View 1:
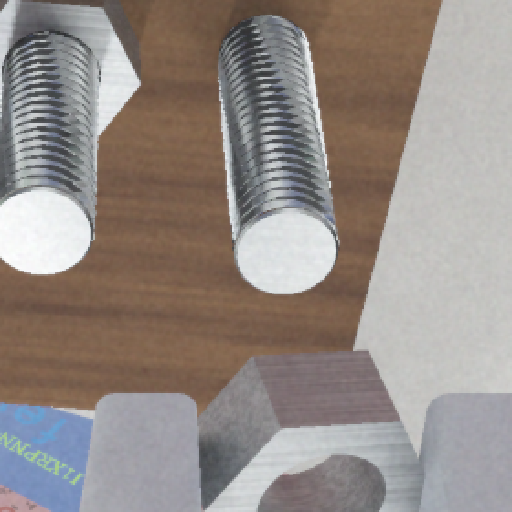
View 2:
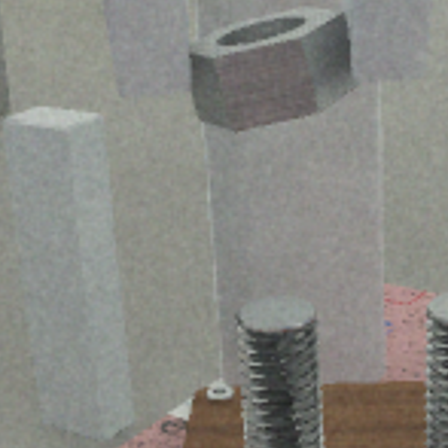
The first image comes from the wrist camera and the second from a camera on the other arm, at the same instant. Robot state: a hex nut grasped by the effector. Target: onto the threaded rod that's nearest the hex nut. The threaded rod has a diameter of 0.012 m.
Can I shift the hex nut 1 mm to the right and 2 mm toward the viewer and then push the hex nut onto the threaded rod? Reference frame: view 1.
Not yet. That move goes the wrong way. Swing the hex nut's rear end 11° to the left and 3° toward the viewer, pivoting on its leading end. Shift the hex nut 1 mm to the right and 2 mm away from the viewer. Then push it straight on.
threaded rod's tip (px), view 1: (286, 254)
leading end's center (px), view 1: (291, 429)
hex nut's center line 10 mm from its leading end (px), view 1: (320, 502)
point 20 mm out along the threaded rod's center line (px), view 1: (300, 370)
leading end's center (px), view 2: (279, 103)
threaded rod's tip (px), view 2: (276, 311)
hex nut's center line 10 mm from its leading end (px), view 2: (261, 32)
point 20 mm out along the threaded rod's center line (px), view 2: (269, 178)
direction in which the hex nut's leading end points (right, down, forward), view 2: [0.21, 0.85, 0.49]
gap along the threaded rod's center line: 31 mm
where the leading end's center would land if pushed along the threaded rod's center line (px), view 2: (290, 316)
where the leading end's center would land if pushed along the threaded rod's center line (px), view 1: (271, 239)
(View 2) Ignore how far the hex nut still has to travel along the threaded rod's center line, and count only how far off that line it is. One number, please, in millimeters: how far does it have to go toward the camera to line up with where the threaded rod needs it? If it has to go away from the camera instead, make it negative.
-2 mm
